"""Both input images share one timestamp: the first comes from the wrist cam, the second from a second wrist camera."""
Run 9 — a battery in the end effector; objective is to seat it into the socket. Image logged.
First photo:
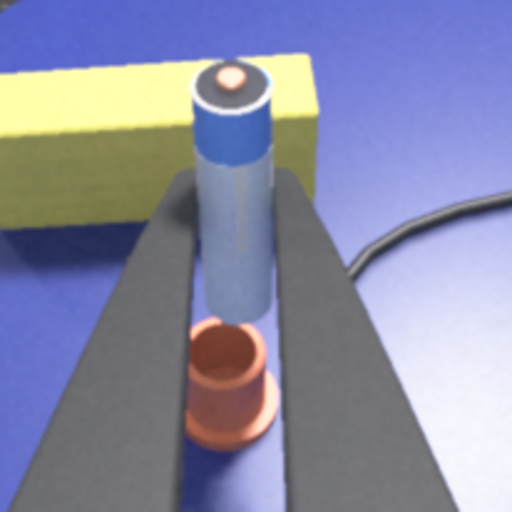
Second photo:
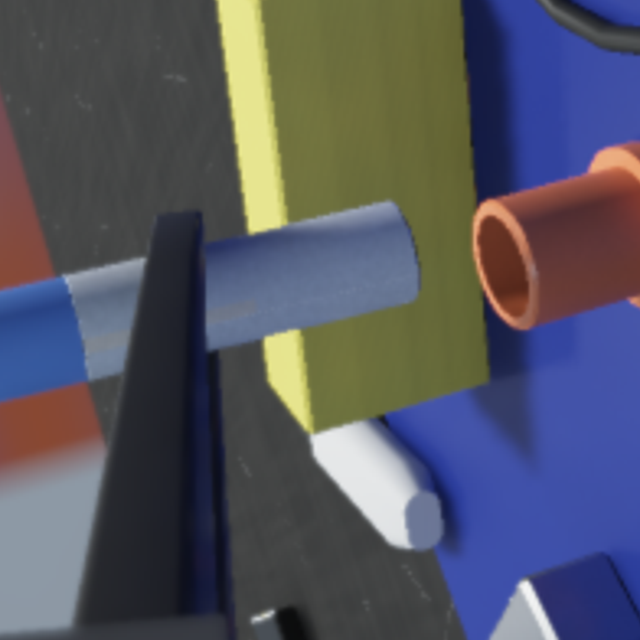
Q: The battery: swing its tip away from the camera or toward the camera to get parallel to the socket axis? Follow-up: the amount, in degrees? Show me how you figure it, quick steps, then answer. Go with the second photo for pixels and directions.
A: If it were straight, the battery would be seen about 70° from end-on
It's seen about 73° from end-on
Its back end leans 73 - 70 = 3° away from the camera, so its tip points toward the camera
=> away, 3°
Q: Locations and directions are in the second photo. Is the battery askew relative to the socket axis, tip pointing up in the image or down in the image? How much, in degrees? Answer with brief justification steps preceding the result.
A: Tip at [402, 250]
30 mm back along its center line: [117, 318]
If it were straight, that would be at [122, 328]
The difference has a component of 11.3 px up in the image
At about 10.24 px/mm, that's 11.3 / 10.24 = 1.1 mm
Its back end leans asin(1.1 / 30) = 2° that way, so its tip points down in the image
=> down, 2°
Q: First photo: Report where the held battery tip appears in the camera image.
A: [239, 299]
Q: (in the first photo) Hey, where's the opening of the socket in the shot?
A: [222, 351]
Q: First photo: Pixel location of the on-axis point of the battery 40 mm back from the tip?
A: [232, 107]
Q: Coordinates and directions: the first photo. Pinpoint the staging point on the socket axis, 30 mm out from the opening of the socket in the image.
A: [215, 237]
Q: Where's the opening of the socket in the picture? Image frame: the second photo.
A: [502, 266]
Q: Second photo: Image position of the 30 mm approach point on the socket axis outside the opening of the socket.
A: [228, 344]
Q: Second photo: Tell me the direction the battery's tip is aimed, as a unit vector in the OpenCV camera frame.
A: [0.96, -0.21, 0.19]
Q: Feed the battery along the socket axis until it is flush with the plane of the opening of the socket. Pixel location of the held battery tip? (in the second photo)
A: [485, 227]
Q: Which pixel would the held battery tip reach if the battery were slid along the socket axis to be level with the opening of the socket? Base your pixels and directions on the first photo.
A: [240, 332]
